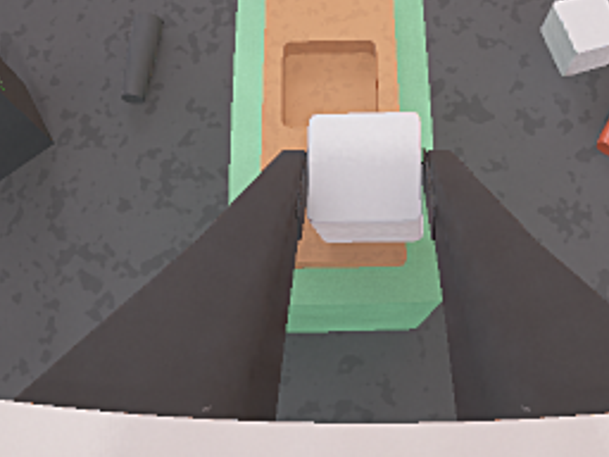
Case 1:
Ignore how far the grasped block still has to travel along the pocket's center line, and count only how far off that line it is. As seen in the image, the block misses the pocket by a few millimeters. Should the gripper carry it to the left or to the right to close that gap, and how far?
To the left, 12 mm

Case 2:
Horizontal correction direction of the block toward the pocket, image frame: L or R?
L

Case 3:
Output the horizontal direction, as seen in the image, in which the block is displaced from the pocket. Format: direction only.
right

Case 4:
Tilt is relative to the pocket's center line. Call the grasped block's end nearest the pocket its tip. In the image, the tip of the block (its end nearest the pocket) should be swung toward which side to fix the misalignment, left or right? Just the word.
left

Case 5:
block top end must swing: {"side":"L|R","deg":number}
{"side":"R","deg":6}

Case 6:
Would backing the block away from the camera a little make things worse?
No
